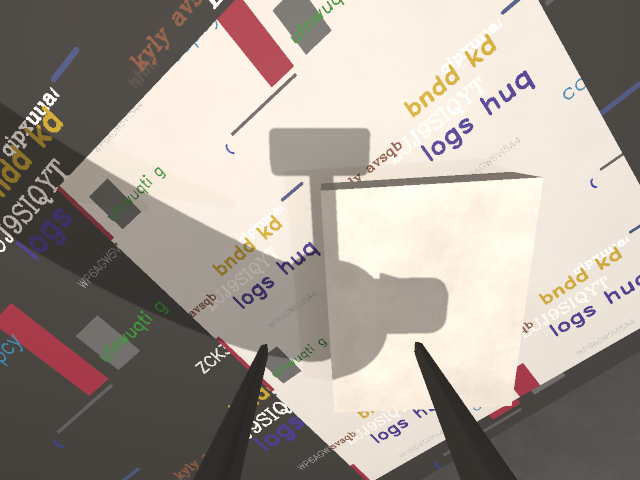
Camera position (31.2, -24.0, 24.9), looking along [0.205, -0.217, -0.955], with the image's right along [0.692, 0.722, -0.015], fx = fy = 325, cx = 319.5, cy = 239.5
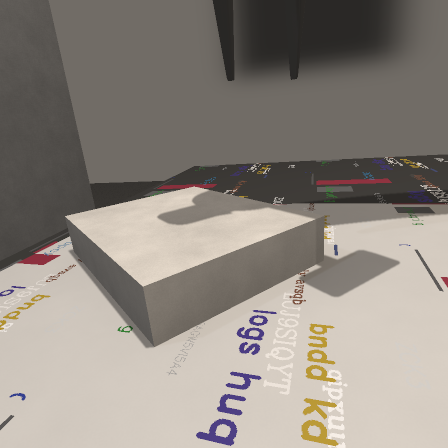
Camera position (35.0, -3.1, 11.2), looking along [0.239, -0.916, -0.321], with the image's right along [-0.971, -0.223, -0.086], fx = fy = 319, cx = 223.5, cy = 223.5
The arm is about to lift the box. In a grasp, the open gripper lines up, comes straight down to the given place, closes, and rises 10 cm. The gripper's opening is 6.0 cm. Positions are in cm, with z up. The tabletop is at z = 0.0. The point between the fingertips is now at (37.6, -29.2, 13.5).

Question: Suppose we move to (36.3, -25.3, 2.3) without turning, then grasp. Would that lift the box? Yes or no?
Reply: No

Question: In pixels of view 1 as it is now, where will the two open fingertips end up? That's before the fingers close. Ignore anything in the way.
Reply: (318, 206) and (404, 204)
